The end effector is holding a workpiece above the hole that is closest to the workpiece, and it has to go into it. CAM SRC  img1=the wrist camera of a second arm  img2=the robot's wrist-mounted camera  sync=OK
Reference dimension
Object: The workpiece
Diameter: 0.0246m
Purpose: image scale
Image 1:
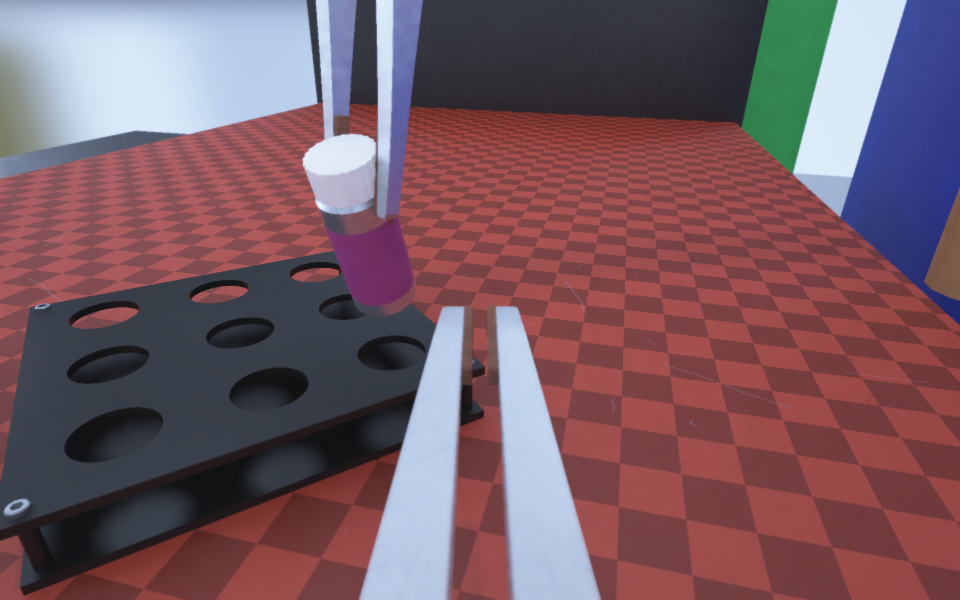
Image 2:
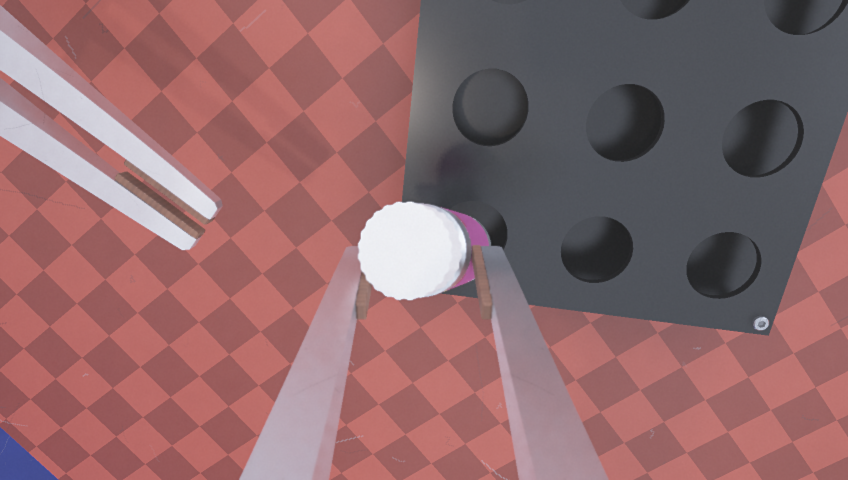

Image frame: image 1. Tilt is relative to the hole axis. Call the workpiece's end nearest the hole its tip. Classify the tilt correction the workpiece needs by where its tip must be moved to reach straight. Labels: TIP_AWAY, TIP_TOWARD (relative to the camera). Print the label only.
TIP_TOWARD

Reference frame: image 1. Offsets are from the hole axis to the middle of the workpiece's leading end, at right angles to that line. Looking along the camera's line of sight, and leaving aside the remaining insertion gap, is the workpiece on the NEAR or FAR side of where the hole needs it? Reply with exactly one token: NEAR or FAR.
NEAR

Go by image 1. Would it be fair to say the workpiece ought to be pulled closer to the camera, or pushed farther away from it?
pushed

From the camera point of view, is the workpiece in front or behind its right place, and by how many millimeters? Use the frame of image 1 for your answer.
In front, 6.9 mm

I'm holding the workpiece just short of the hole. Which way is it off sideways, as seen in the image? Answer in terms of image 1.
Left.

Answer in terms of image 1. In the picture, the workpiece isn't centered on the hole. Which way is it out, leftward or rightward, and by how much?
Leftward, 0.8 mm

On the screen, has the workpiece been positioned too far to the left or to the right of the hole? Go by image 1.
It has been positioned too far to the left.

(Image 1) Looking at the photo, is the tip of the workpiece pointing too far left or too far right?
It's pointing too far right.
